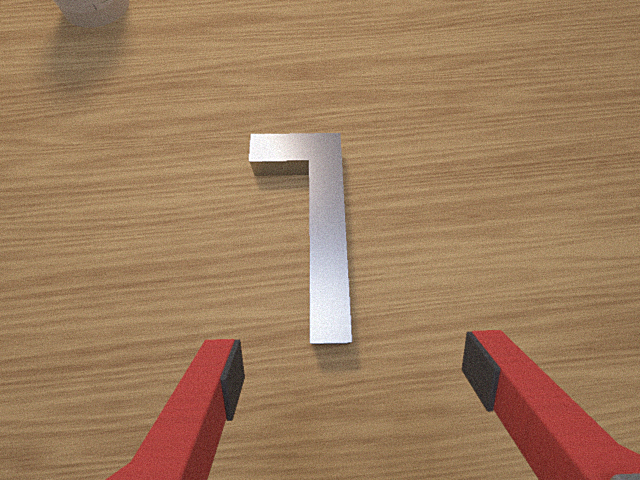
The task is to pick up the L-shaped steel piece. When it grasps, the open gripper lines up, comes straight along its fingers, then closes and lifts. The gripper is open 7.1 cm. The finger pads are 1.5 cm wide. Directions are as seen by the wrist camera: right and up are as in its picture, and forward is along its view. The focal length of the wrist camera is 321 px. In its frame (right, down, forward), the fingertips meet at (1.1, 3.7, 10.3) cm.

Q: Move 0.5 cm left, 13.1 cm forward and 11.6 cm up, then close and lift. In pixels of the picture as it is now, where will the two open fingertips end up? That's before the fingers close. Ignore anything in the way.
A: (279, 132) and (376, 130)

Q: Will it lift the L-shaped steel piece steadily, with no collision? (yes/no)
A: no
